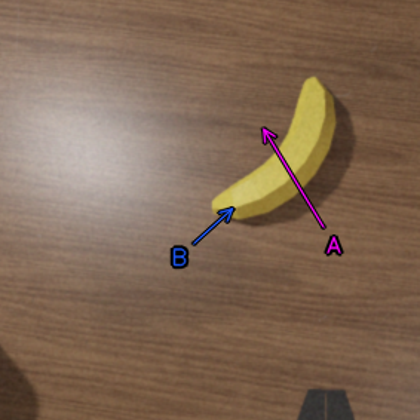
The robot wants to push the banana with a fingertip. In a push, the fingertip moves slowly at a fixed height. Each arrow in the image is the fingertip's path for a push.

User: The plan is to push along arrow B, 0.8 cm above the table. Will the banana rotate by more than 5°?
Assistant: No
